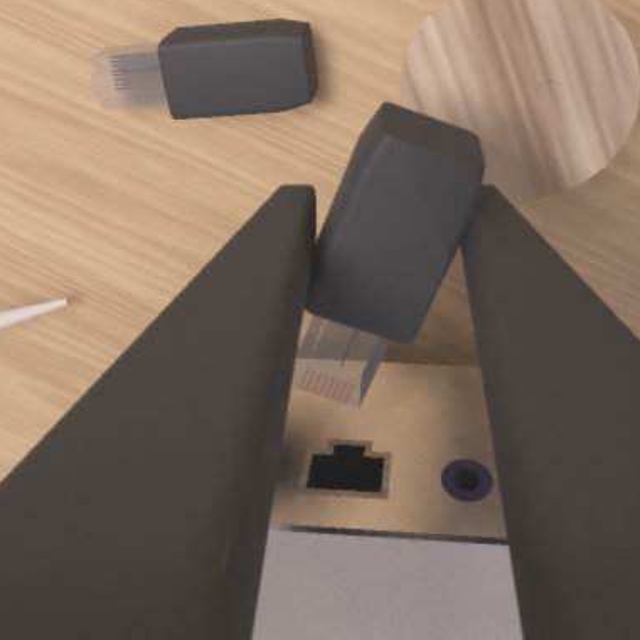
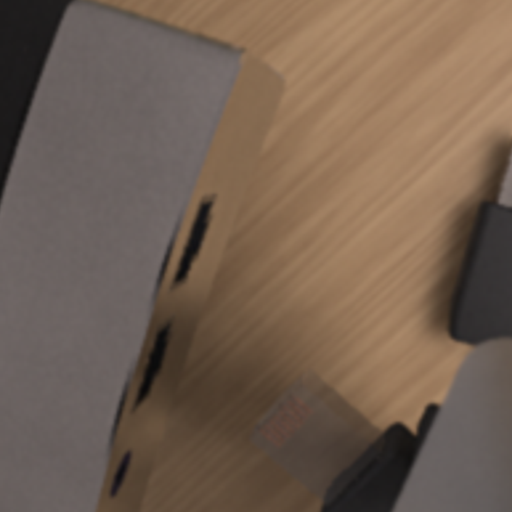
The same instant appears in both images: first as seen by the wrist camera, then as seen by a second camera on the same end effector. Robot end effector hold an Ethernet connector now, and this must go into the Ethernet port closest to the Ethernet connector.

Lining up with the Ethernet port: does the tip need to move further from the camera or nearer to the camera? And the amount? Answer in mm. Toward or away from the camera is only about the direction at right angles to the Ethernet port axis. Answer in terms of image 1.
Further, 2 mm

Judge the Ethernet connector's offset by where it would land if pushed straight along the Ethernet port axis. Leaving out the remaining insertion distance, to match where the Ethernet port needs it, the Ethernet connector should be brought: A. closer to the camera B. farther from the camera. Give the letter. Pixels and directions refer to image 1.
B

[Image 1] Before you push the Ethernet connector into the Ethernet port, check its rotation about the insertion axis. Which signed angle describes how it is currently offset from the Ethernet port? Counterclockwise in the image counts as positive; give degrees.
+4.1°

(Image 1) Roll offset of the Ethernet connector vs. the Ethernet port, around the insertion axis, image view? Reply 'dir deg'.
ccw 4.1

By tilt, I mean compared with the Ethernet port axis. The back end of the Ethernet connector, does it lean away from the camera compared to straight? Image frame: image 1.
No
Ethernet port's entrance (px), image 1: (345, 472)
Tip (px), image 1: (323, 381)
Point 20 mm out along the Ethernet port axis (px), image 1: (344, 367)
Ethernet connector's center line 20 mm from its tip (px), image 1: (370, 274)
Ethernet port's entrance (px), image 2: (152, 363)
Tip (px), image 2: (278, 402)
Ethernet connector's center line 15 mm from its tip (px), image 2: (357, 470)
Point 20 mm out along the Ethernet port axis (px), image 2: (278, 414)
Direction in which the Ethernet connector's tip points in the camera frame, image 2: [-0.73, -0.67, -0.16]
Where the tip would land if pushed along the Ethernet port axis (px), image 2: (152, 351)
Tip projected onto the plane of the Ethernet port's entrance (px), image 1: (326, 486)
